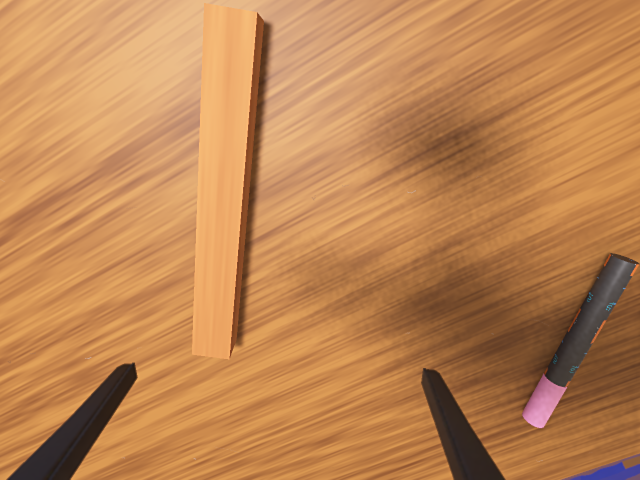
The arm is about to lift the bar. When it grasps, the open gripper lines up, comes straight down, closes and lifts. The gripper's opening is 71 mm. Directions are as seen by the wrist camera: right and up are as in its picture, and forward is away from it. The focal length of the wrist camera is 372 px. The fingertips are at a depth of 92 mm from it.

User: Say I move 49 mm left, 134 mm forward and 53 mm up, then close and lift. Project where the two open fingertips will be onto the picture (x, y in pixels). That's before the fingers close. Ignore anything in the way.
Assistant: (164, 206) and (281, 208)

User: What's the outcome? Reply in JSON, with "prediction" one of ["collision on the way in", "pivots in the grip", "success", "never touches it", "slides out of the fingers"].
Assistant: {"prediction": "success"}

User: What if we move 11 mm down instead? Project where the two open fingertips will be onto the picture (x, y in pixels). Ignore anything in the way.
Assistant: (136, 413) and (421, 418)

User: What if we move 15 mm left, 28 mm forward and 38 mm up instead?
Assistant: (134, 221) and (353, 225)
